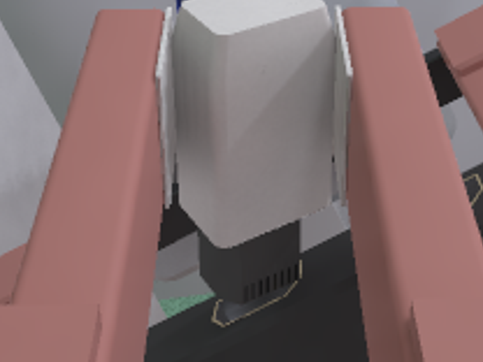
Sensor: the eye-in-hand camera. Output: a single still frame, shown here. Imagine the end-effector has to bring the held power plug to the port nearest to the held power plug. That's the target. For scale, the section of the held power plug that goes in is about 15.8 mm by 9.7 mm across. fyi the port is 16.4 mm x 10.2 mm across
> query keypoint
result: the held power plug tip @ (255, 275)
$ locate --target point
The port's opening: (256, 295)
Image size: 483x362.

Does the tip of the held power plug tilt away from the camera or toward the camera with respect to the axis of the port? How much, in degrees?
Away, 27°
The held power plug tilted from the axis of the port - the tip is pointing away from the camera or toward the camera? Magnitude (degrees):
Away, 27°
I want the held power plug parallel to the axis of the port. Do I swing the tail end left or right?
Left
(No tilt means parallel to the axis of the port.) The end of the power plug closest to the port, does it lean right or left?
It leans left.
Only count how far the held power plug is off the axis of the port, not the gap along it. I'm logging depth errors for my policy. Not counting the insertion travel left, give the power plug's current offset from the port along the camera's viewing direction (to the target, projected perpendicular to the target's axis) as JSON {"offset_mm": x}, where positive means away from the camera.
{"offset_mm": -2}
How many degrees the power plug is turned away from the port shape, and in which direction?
31° counterclockwise
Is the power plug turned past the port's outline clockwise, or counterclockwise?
counterclockwise
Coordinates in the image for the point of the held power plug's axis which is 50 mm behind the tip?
(253, 7)
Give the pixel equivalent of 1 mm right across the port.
6.0
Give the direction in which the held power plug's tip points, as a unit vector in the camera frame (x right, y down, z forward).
[-0.01, 0.87, 0.50]
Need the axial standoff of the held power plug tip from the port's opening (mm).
4 mm
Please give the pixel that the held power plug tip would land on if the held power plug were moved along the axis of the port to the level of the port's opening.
(267, 294)
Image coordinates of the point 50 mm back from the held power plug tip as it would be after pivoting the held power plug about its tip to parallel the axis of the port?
(100, 15)
